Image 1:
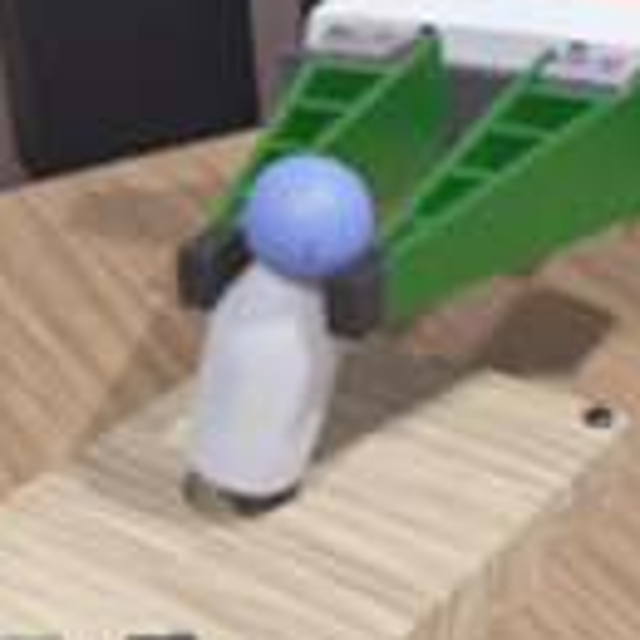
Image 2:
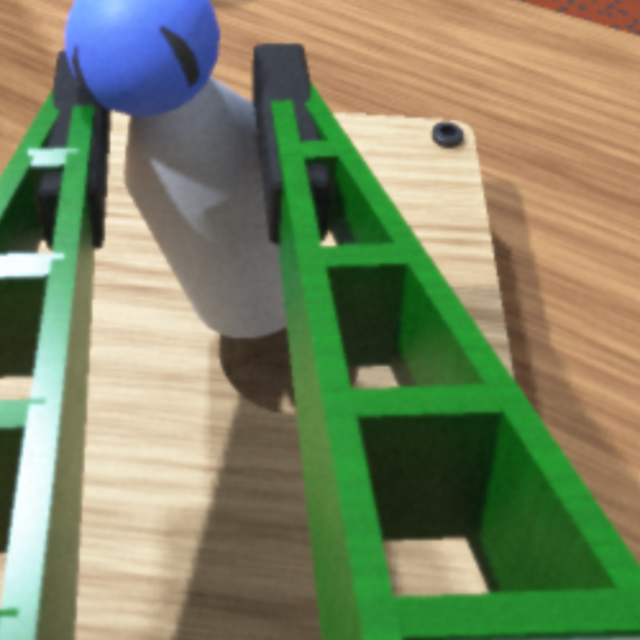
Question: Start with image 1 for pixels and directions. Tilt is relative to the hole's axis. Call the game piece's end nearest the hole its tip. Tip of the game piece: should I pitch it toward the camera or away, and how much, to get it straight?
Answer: Toward, 11°

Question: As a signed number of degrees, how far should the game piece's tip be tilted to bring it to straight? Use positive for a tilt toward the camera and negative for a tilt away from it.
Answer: +11°

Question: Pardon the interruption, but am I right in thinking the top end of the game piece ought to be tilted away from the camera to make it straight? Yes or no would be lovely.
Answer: Yes

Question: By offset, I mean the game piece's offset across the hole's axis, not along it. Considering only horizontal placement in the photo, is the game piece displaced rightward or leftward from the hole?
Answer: It's displaced rightward.

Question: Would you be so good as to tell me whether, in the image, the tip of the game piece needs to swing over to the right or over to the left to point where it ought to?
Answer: It needs to swing 15° over to the right.

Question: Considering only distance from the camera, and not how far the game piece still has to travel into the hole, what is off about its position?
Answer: It is too close to the camera

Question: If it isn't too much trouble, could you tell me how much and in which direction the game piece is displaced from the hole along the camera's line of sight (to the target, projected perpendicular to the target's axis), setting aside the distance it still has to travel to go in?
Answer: 7.1 mm toward the camera
